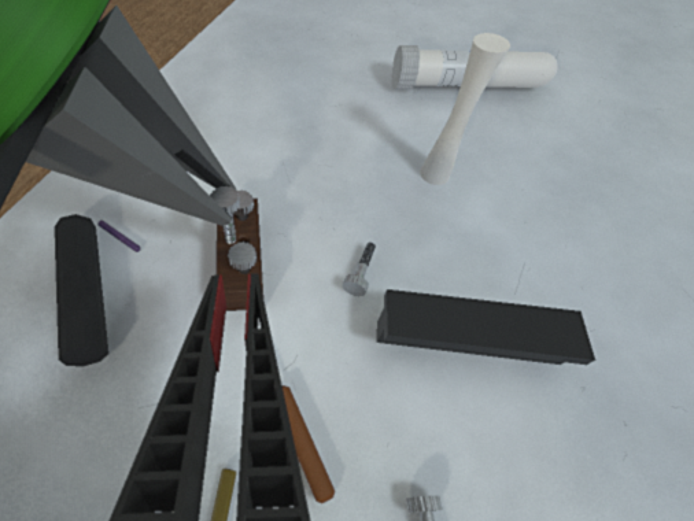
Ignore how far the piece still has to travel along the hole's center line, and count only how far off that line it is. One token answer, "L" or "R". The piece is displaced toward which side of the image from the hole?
L
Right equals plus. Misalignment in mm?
-6.8 mm
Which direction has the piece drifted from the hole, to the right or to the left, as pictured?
It has drifted to the left.
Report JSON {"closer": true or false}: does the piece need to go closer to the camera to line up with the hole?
{"closer": false}
